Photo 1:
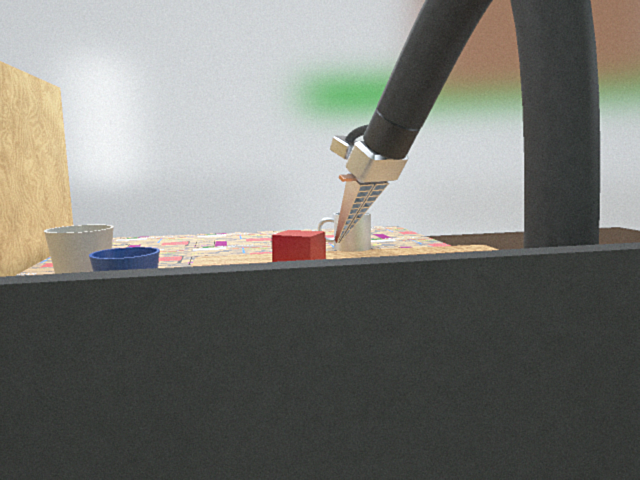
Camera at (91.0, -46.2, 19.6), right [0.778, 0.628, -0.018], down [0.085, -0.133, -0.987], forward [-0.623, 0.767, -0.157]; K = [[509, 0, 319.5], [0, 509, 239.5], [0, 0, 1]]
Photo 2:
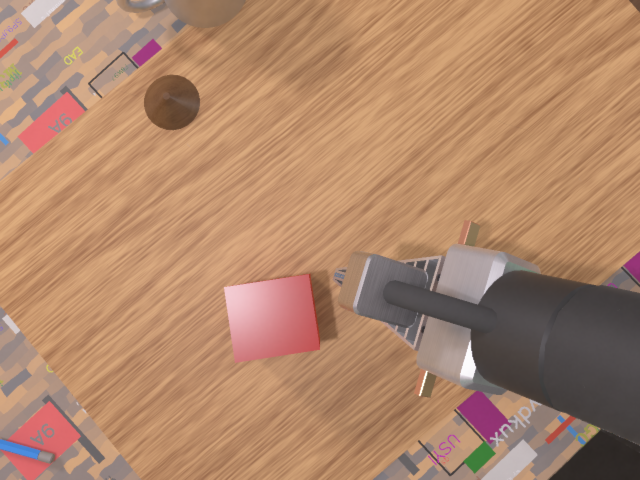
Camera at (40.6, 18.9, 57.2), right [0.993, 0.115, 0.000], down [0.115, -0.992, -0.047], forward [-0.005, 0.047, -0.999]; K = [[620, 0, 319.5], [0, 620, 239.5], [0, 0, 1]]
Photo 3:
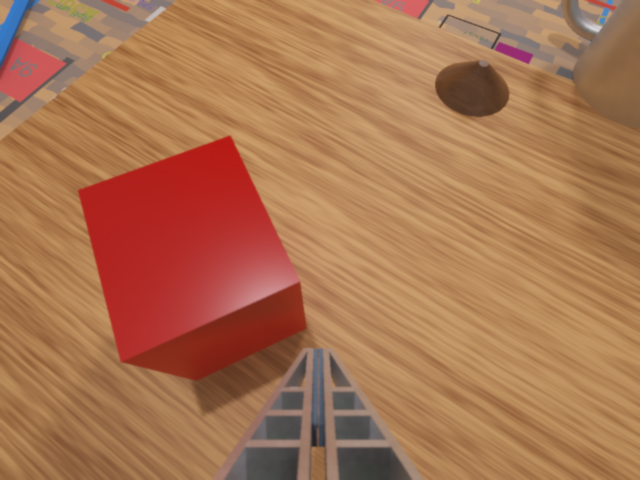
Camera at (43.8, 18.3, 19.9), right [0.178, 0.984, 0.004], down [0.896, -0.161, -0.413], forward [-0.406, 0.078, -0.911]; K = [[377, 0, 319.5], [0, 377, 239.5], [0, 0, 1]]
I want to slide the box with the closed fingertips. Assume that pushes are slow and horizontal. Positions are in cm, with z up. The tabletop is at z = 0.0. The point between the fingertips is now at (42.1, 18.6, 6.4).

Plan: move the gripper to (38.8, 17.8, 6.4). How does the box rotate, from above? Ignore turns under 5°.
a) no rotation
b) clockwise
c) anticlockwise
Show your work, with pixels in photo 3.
The push goes from (318, 356) to (282, 272).
In photo 3, it goes mostly up.
The center of mass is at (211, 271). Projected to the push's height, it's at (195, 250).
The push's line passes right of the center of mass.
Pushing up, right of the center of mass, turns it counterclockwise.
Answer: c

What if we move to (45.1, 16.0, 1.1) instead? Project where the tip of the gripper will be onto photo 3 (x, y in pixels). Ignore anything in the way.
(270, 456)
